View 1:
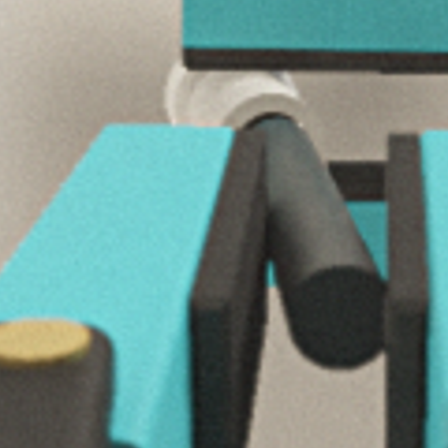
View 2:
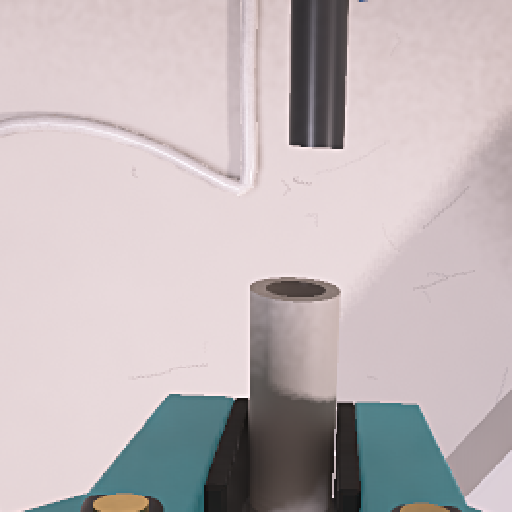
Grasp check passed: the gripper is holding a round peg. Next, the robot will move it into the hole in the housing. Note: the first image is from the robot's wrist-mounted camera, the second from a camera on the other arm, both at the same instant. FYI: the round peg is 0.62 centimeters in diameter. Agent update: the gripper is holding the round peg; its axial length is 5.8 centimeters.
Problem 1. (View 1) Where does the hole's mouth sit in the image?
[272, 149]
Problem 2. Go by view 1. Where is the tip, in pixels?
[278, 154]
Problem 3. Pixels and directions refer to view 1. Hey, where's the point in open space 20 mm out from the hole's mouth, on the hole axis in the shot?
[304, 183]
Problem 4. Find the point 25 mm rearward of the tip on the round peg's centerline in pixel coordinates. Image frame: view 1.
[299, 208]
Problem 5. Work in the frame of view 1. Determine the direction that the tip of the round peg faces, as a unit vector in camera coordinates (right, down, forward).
[-0.21, -0.24, 0.95]
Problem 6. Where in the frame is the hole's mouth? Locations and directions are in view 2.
[295, 289]
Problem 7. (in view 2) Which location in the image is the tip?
[316, 146]
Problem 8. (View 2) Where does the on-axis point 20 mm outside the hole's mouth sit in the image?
[299, 109]
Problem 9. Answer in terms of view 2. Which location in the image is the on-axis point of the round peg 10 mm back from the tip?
[318, 50]
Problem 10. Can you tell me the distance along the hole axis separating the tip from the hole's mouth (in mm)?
16.0 mm
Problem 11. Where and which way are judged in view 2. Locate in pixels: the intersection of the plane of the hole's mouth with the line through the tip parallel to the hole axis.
[312, 286]
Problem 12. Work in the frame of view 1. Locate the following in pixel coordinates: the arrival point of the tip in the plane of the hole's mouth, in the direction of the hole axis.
[255, 128]
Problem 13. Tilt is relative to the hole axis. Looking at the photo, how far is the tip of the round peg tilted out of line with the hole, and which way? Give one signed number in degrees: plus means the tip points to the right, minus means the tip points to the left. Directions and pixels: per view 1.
4°
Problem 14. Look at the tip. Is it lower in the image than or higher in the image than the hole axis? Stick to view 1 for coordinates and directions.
higher
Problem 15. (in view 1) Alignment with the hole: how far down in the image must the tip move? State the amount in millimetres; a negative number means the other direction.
+2.0
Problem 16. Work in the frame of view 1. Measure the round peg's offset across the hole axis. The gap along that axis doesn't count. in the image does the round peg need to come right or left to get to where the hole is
right
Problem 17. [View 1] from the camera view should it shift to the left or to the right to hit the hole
to the right
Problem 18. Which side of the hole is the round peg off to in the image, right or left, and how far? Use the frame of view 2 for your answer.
Right, 2.0 mm
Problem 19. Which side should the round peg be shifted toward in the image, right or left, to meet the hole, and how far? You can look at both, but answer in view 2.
Left, 2.0 mm
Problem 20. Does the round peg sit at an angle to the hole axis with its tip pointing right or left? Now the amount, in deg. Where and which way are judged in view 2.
0°
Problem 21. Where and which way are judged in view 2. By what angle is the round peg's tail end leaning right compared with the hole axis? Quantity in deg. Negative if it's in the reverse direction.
0
